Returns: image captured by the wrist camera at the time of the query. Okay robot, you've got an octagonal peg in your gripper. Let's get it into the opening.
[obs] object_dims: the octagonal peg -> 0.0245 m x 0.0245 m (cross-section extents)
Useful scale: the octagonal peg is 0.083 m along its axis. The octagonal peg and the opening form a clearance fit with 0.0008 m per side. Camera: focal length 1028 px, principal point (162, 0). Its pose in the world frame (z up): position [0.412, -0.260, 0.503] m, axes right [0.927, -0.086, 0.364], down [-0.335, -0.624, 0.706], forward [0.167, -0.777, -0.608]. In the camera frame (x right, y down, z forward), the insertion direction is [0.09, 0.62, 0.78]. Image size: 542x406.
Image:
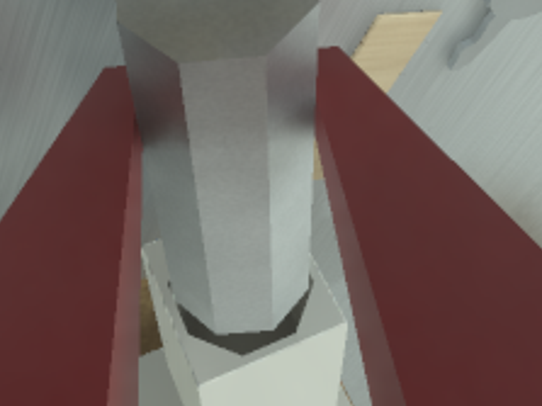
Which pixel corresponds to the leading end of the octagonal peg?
(238, 267)
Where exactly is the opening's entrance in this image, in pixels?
(240, 283)
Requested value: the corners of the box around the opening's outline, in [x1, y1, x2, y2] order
[170, 219, 311, 352]
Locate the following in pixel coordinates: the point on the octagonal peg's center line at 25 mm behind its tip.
(233, 203)
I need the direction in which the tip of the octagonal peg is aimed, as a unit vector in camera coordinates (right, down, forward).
[0.09, 0.63, 0.77]
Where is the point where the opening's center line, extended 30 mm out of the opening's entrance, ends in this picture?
(235, 210)
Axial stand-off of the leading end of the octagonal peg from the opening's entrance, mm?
8.9 mm
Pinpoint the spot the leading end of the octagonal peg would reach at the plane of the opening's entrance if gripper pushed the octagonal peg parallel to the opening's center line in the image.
(240, 287)
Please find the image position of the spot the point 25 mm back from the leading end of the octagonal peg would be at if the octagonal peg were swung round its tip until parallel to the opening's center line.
(234, 204)
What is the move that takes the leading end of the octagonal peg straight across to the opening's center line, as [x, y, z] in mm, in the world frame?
[0.4, 0.0, -0.8]
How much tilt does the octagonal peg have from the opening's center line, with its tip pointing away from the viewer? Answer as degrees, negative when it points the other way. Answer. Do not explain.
-1
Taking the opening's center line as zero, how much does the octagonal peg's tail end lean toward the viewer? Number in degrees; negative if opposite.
-1
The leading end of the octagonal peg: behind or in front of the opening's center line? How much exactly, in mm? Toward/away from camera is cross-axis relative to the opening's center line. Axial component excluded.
0.9 mm in front
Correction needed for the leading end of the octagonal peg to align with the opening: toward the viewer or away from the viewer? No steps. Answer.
away
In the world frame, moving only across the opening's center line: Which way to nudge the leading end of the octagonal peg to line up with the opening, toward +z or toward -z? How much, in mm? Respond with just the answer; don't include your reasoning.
0.8 mm -z
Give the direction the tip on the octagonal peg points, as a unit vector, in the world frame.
[0.00, -1.00, 0.01]
